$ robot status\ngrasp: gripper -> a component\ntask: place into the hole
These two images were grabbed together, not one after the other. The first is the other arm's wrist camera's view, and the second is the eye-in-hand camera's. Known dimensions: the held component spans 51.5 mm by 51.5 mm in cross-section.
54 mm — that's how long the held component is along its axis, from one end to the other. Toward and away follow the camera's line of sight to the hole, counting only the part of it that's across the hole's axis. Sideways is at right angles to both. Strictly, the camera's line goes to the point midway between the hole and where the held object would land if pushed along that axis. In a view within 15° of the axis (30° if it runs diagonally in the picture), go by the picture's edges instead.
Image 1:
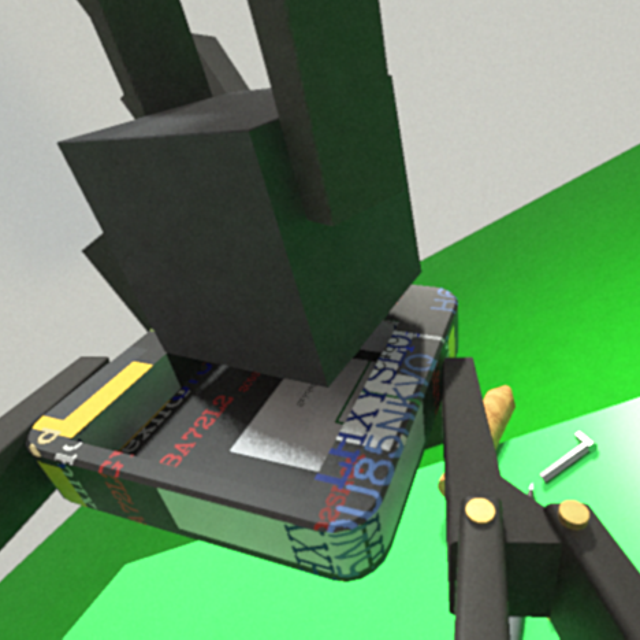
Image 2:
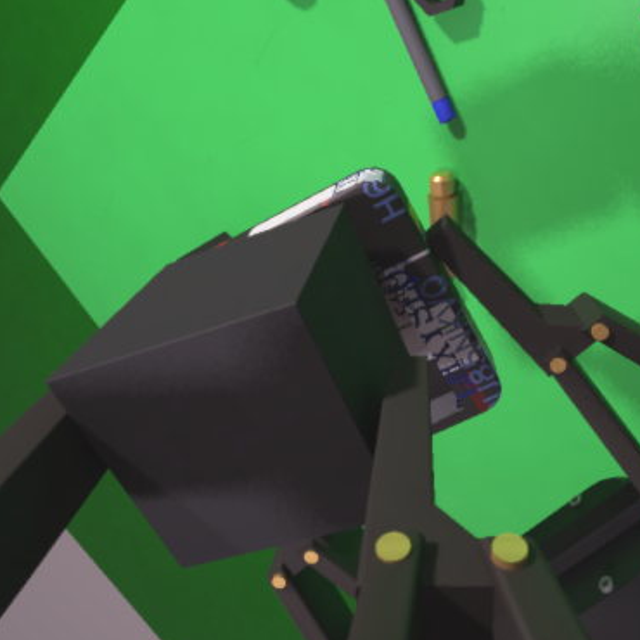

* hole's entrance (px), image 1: (255, 372)
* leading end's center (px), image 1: (301, 310)
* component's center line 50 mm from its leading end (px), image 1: (243, 125)
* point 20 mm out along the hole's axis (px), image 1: (233, 303)
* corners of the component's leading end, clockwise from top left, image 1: (165, 352), (285, 260), (422, 272), (328, 388)
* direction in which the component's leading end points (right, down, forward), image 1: [0.14, 0.85, 0.51]
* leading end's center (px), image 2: (294, 317)
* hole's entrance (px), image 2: (337, 378)
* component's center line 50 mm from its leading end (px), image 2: (238, 438)
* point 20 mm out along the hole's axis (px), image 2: (330, 419)
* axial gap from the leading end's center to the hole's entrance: 2.6 mm
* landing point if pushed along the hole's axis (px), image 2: (296, 313)
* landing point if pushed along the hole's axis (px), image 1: (303, 317)

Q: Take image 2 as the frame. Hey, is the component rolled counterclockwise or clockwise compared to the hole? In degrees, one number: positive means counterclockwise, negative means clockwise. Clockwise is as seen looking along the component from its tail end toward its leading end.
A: -7

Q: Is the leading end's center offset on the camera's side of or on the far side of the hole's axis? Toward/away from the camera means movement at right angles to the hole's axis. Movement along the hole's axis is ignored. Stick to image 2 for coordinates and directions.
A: camera's side

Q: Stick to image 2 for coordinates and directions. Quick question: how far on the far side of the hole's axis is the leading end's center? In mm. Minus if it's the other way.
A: -17.8

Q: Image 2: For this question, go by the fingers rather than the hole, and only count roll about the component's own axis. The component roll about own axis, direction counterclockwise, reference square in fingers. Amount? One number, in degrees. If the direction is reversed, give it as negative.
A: +18

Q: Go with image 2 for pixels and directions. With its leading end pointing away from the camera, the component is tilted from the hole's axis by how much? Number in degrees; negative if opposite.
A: -3

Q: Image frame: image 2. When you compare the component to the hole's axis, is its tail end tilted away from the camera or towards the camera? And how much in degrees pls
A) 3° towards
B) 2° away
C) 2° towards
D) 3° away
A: D

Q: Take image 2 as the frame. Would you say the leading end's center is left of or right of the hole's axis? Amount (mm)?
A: left, 15.6 mm

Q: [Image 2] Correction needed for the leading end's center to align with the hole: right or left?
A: right

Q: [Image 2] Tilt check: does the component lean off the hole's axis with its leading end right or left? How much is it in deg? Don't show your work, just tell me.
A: right, 4°

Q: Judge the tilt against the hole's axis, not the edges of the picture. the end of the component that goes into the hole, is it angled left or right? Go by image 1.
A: right

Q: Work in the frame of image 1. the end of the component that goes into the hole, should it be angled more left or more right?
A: left
